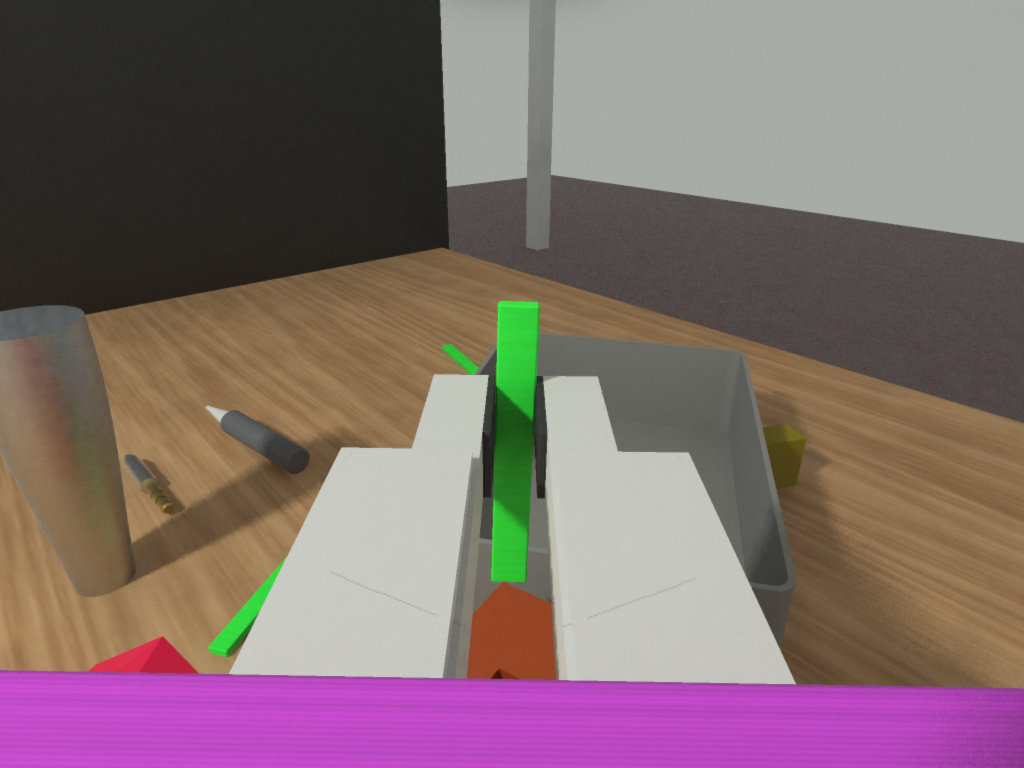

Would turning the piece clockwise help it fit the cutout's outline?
Yes.

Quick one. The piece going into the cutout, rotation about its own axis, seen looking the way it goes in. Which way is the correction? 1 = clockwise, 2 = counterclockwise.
1

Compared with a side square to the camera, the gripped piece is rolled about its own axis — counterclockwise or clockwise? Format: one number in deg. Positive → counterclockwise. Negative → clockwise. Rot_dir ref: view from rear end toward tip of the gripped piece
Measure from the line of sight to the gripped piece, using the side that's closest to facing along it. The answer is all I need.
1

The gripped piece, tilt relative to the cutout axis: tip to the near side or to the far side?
Near side

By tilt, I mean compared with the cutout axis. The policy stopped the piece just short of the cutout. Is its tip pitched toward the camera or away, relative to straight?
Its tip is pitched toward the camera.

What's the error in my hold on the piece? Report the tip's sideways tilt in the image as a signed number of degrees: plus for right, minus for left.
-2°

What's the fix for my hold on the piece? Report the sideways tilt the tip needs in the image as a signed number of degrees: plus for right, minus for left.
2°

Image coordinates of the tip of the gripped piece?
(509, 578)

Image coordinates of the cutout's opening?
(509, 681)

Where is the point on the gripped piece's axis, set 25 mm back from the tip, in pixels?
(512, 493)

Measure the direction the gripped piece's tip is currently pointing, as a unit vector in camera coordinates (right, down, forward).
[-0.03, 0.93, 0.38]

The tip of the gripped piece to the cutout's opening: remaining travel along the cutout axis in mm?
36.9 mm

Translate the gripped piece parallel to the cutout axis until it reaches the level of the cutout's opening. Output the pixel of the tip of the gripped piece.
(508, 682)
